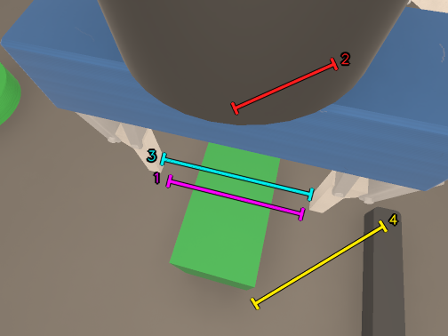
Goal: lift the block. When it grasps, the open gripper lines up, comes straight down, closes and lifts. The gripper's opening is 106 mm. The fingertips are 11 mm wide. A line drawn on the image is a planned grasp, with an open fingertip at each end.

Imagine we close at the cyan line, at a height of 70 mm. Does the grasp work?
Yes.
